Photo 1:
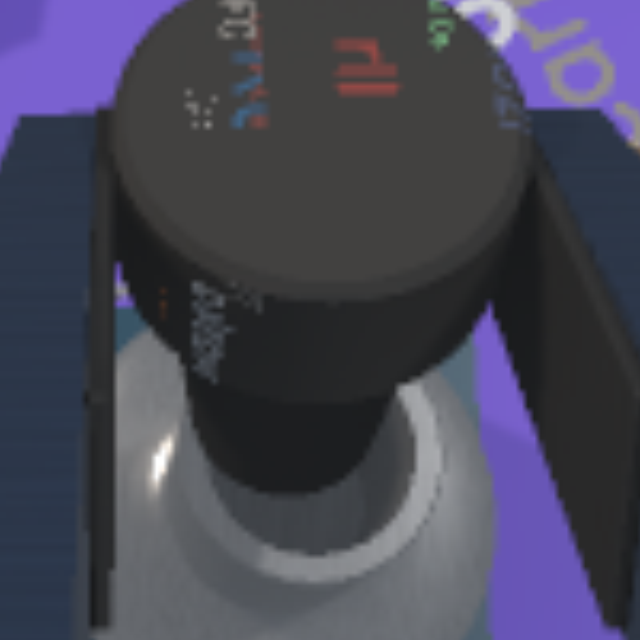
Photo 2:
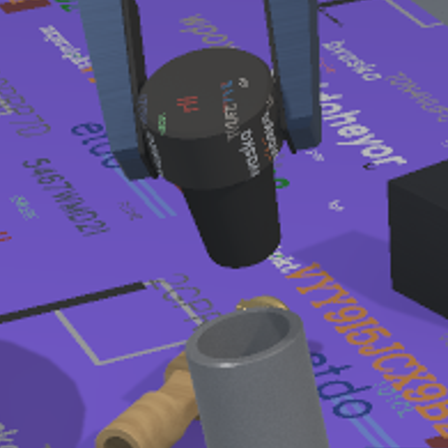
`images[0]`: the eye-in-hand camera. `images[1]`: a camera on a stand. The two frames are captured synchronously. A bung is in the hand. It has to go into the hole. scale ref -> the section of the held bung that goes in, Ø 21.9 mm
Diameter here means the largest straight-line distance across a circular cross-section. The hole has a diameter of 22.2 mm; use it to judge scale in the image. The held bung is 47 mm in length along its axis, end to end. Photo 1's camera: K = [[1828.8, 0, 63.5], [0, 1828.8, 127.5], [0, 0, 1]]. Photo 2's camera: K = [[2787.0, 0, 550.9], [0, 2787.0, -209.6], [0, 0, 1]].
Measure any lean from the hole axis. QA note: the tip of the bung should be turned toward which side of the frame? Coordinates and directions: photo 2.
Left

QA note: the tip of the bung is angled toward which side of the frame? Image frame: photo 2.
Right

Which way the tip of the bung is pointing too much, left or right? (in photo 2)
It points too much to the right.

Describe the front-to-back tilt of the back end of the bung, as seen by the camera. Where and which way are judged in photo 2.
Leaning toward the camera

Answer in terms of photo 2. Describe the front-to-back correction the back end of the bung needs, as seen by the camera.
Leaning away from the camera

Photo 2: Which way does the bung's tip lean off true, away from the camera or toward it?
Away

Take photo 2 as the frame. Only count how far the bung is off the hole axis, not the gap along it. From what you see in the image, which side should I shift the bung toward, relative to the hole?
The left

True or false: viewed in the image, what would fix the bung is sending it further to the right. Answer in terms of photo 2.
False

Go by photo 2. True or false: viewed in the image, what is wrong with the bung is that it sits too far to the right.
True
